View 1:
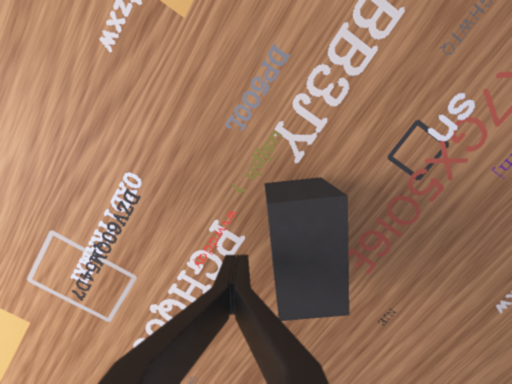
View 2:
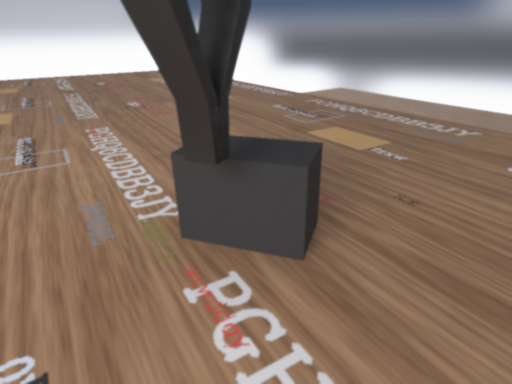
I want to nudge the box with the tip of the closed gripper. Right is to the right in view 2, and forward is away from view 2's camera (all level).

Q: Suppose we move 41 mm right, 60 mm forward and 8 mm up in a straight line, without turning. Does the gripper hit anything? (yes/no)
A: no
